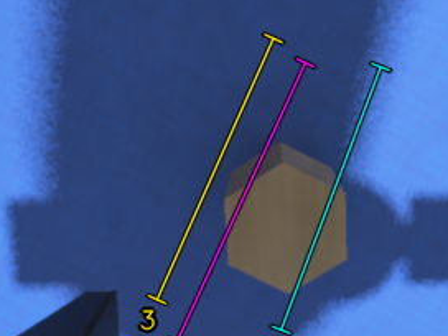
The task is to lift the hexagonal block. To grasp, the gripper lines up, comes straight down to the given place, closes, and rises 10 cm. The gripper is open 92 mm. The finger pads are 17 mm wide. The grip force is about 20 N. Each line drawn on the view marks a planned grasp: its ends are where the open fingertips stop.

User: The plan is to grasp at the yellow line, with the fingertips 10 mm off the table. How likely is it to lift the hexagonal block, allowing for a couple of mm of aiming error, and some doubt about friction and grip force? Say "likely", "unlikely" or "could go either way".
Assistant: unlikely
